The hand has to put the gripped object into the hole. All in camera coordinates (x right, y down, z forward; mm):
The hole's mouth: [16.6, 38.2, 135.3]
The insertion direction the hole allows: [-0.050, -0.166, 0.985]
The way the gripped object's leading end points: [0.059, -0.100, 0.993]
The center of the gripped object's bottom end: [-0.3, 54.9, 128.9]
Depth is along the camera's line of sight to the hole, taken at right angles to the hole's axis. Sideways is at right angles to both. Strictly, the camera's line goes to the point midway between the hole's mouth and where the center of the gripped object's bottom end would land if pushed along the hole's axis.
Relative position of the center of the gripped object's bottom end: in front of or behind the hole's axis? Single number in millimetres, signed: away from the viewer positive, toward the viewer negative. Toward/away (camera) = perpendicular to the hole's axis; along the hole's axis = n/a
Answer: 11.5
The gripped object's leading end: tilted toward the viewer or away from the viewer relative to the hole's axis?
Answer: away
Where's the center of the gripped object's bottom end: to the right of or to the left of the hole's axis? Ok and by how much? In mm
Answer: left, 20.1 mm
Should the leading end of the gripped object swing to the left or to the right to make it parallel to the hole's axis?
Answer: left
